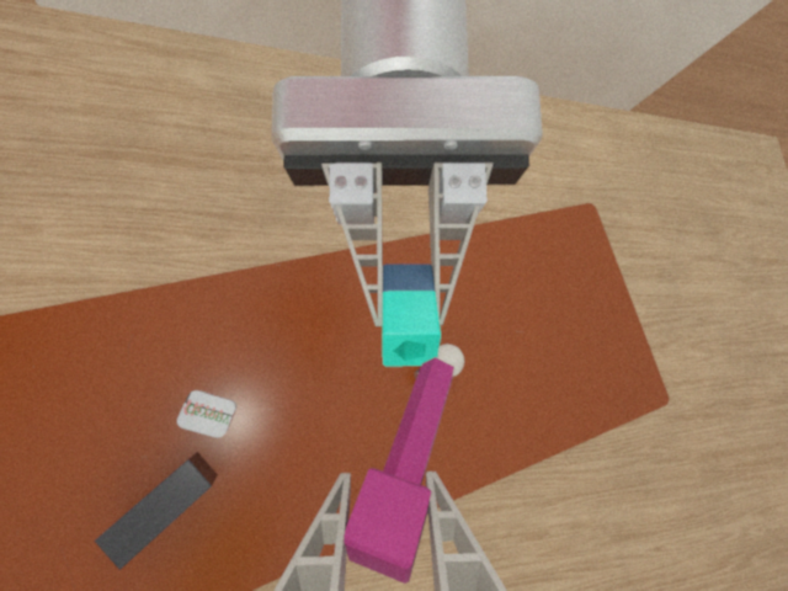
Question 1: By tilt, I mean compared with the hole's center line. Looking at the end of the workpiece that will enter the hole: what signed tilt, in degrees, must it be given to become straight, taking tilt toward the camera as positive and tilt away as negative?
2.7°
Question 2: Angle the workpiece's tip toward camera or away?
toward
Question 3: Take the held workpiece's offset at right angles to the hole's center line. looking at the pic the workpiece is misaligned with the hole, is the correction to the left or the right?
to the left
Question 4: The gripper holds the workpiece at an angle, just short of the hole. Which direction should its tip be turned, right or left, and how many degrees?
Left, 20.1 degrees
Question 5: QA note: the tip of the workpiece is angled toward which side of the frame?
Right
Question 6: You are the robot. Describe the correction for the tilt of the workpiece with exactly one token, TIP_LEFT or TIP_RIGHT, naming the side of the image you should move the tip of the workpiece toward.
TIP_LEFT
